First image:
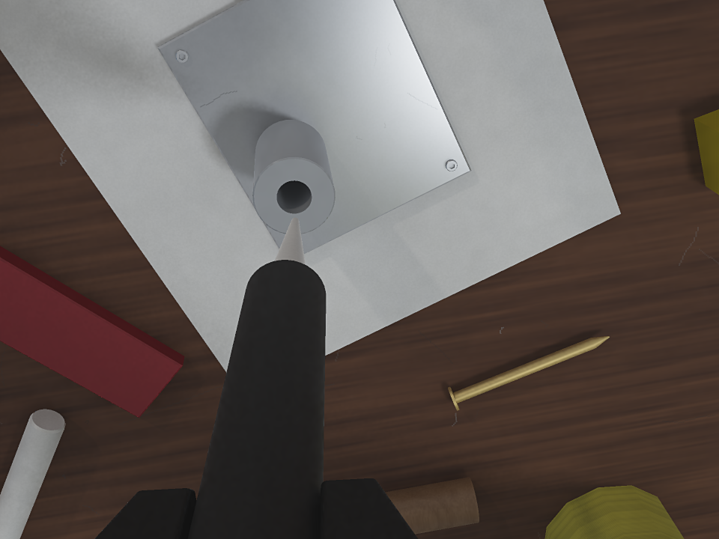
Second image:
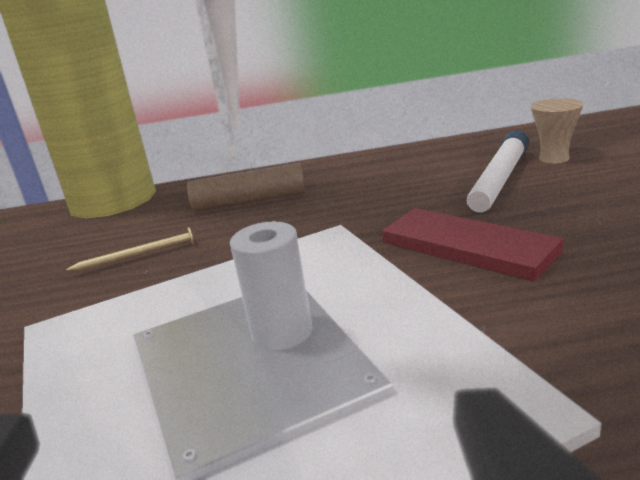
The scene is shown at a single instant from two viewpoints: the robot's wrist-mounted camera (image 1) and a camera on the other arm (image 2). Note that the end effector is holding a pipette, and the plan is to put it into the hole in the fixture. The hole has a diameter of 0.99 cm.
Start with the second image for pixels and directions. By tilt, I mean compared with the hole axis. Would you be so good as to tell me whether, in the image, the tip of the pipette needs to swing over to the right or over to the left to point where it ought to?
It needs to swing 4° over to the right.
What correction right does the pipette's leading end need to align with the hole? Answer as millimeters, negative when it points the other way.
1.4
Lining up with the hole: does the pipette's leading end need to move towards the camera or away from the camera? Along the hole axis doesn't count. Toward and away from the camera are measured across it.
Away
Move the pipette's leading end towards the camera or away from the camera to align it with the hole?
Away
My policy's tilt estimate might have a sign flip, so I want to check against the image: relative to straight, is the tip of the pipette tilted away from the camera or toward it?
The tip is tilted away from the camera.
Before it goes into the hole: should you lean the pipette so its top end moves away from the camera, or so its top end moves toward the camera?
away
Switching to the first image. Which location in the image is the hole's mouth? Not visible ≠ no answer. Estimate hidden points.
(294, 197)
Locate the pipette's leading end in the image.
(295, 221)
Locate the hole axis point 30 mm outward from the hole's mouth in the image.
(297, 239)
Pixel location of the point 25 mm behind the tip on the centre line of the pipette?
(289, 265)
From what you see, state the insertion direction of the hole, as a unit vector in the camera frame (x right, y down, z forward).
[-0.10, -0.43, 0.90]
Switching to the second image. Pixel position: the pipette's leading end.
(237, 129)
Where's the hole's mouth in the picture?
(262, 235)
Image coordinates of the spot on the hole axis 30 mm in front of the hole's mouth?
(246, 153)
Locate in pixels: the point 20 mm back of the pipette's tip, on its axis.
(227, 61)
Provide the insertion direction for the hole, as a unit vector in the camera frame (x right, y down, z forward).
[0.13, 0.89, 0.44]
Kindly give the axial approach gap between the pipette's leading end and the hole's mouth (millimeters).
40.6
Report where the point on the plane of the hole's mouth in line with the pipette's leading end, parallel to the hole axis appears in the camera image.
(261, 247)
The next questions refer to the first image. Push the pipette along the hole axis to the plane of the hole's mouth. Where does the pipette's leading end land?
(291, 166)
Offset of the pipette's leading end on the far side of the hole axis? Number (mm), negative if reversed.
-9.2
